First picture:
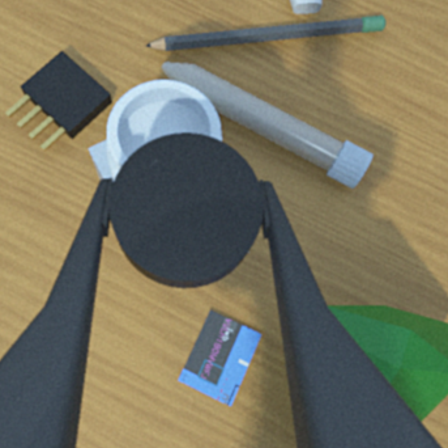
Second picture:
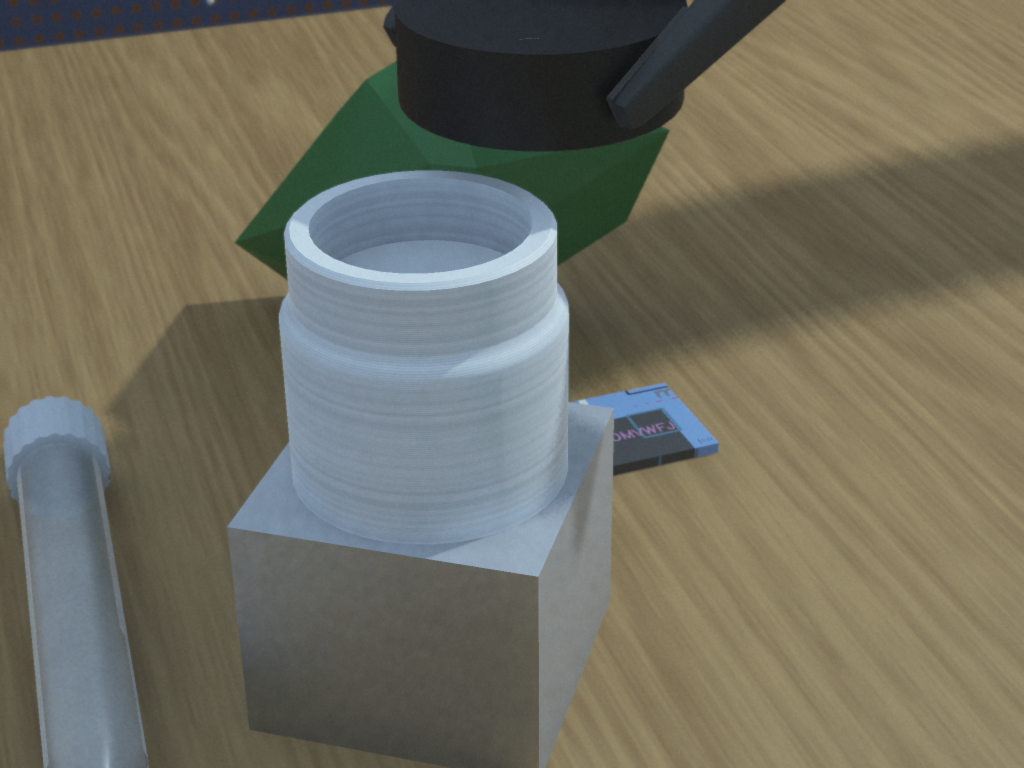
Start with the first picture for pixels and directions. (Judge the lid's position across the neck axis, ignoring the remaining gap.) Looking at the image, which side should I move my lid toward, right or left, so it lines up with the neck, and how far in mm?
Left, 7.0 mm

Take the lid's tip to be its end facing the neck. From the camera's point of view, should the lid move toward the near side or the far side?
Toward the far side.

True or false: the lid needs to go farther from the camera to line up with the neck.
True
